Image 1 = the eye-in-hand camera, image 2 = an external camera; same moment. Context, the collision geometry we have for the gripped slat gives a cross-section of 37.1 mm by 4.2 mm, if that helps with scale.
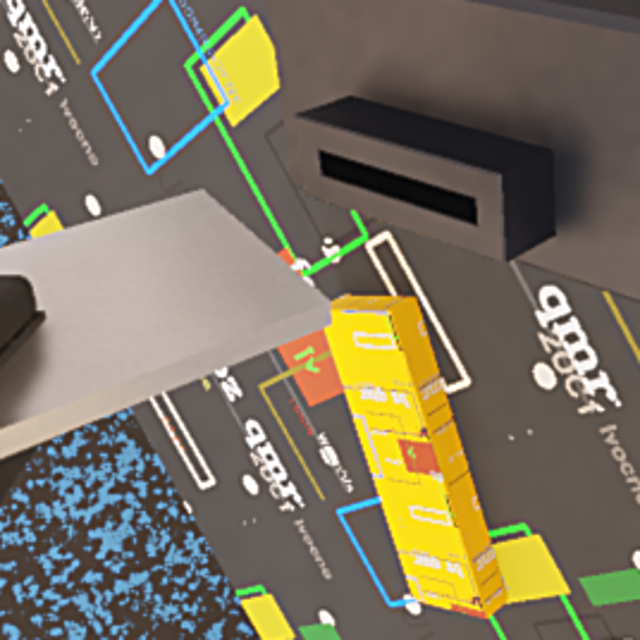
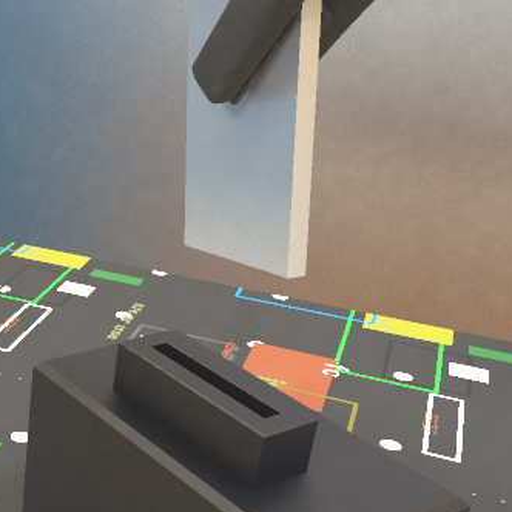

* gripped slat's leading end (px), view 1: (264, 253)
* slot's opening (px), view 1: (393, 186)
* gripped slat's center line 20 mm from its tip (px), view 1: (134, 297)
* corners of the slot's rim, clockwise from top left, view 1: (317, 149), (475, 198), (477, 226), (320, 175)
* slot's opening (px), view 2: (212, 377)
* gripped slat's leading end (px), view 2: (240, 259)
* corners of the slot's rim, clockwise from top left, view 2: (150, 345), (166, 341), (281, 412), (264, 417)
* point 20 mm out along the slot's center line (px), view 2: (226, 296)
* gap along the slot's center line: 29.4 mm
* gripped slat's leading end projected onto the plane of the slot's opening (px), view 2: (218, 382)
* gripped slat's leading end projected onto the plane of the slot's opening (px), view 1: (404, 191)
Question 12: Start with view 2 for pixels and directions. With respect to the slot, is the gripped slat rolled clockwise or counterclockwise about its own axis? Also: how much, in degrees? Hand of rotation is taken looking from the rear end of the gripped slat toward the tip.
10° clockwise
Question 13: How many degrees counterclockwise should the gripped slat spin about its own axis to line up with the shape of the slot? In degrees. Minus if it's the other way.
+10
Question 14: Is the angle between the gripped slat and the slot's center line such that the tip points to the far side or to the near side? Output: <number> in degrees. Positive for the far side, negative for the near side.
-7
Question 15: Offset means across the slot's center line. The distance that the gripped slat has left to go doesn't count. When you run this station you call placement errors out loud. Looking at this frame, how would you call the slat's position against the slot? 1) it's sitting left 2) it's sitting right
2
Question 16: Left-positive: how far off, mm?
-1.6 mm
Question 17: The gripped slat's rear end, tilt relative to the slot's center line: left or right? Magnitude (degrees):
7° left
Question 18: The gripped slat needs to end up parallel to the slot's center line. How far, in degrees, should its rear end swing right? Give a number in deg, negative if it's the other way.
+7
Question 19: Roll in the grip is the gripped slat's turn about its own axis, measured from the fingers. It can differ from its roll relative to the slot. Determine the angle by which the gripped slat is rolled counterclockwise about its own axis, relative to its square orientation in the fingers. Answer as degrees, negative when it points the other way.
-10
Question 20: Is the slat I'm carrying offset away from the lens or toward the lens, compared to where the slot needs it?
It's offset toward the lens.
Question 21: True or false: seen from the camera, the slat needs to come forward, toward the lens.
False
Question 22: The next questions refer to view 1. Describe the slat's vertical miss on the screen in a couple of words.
Too far down
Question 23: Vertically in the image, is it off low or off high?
Low
